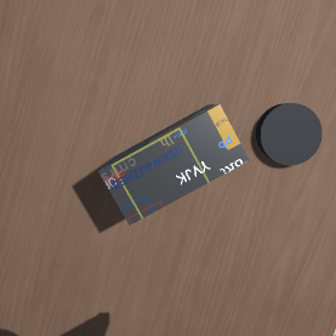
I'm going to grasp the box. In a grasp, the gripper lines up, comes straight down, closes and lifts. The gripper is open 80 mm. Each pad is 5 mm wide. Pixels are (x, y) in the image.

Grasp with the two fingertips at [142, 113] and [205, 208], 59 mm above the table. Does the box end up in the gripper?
Yes
